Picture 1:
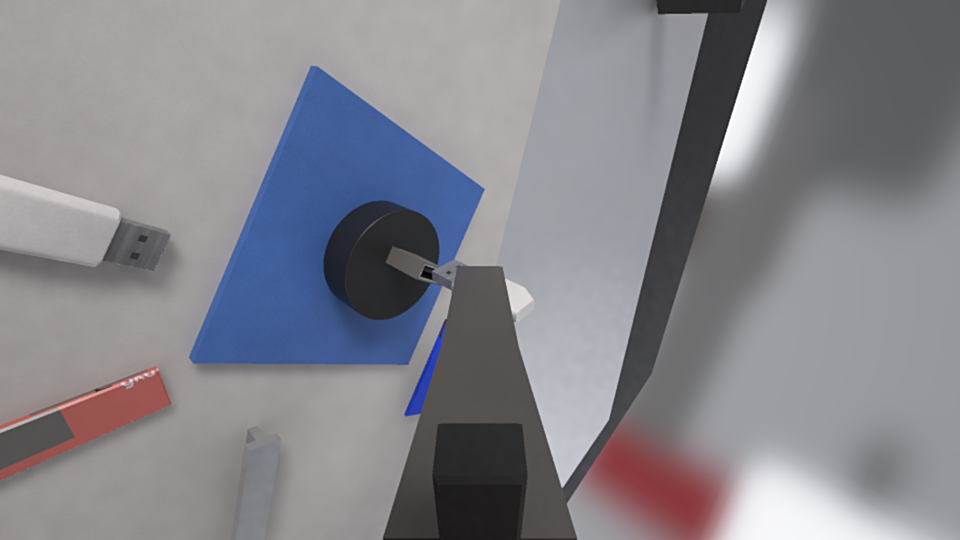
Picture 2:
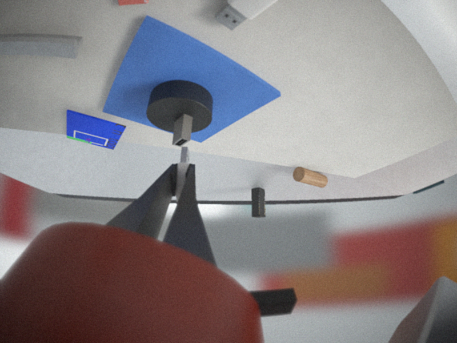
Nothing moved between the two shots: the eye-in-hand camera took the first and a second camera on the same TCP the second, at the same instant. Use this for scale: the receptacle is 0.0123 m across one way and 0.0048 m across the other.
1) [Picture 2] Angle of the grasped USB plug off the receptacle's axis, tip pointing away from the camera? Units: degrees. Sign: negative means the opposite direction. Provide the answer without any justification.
0
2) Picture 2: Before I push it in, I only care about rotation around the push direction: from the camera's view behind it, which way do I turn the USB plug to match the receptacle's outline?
Clockwise
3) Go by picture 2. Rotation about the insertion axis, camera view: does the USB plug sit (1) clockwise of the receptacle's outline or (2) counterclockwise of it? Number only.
2
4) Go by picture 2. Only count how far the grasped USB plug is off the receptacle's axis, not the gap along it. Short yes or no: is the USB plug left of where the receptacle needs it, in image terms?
No
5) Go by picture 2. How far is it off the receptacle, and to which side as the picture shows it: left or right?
4.0 mm to the right
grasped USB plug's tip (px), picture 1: (443, 269)
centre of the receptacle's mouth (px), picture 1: (432, 274)
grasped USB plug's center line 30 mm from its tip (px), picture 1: (503, 300)
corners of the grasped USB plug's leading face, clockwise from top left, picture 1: (431, 270), (454, 258), (454, 268), (432, 280)
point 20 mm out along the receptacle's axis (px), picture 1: (469, 293)
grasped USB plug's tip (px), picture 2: (185, 150)
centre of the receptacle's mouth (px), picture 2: (180, 142)
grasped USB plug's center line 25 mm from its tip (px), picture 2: (183, 184)
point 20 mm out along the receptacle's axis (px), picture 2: (178, 169)
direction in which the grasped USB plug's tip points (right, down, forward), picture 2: [0.01, -0.95, 0.32]
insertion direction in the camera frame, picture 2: [0.01, -0.95, 0.32]
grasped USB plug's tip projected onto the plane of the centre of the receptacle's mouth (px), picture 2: (186, 143)
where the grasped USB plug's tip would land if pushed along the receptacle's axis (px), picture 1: (433, 264)
